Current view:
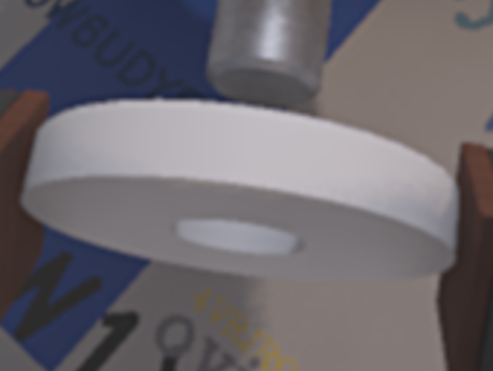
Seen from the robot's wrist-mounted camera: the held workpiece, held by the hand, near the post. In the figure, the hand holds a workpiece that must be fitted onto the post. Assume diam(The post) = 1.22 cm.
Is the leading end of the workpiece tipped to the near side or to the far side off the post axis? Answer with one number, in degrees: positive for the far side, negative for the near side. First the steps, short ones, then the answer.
Leading end at (248, 173)
10 mm back along its center line: (232, 279)
If it were straight, that would be at (232, 278)
The difference has a component of 0.9 px to the far side
At about 2.24 px/mm, that's 0.9 / 2.24 = 0.4 mm
Its rear end leans asin(0.4 / 10) = 2° that way, so its leading end points to the near side
=> -2
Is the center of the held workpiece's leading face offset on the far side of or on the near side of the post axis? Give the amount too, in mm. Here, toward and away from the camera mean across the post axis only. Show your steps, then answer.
Leading end at (248, 173), post at (262, 89)
Gap along the axis ≈ 10.2 mm
Pushed straight on, it lands at (262, 77)
Its miss has a component of 11.3 px to the near side
Scale that way ≈ 3.74 px/mm
Offset = 11.3 / 3.74 = 3.0 mm
=> Near side, 3.0 mm
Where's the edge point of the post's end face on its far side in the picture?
(260, 107)
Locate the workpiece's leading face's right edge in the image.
(452, 203)
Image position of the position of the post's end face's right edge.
(311, 95)
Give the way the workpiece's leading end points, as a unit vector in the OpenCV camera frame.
[0.12, -0.89, 0.44]
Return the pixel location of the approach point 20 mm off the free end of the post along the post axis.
(234, 283)
